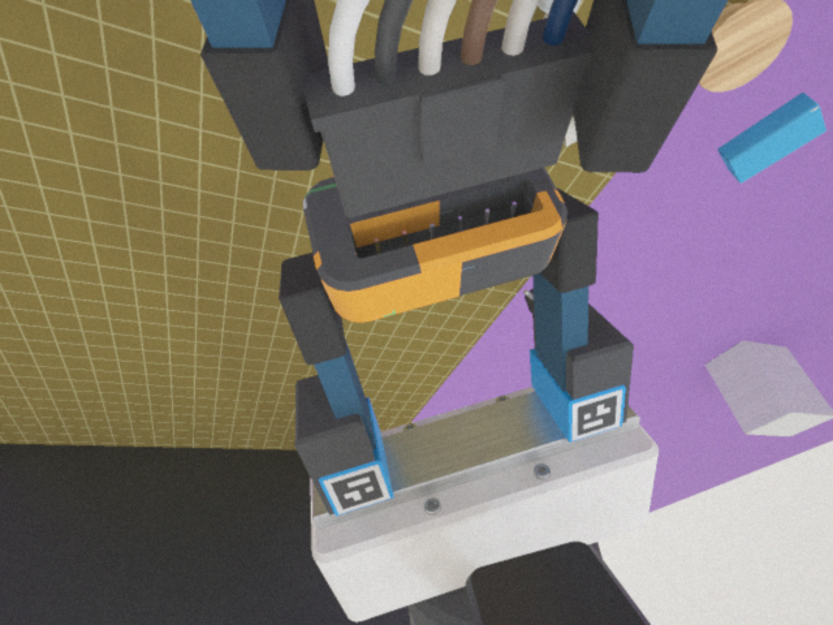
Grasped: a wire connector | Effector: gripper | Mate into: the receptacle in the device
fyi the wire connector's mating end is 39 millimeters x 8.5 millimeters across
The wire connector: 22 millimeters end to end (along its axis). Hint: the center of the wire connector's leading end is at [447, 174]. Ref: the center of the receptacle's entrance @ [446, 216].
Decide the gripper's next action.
It's lined up and straight, so push it straight in.

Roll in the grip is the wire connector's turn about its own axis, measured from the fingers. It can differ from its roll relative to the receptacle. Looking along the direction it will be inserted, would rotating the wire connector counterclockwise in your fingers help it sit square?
No

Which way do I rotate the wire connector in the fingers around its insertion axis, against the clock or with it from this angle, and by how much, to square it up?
With the clock, 19.0°
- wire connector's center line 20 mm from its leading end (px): [450, 73]
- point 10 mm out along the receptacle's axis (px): [447, 183]
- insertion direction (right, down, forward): [0.04, 0.43, 0.90]
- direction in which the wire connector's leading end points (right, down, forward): [0.04, 0.43, 0.90]
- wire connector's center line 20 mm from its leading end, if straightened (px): [450, 73]
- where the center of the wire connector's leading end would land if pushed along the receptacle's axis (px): [446, 216]
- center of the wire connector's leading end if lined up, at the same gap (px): [447, 174]
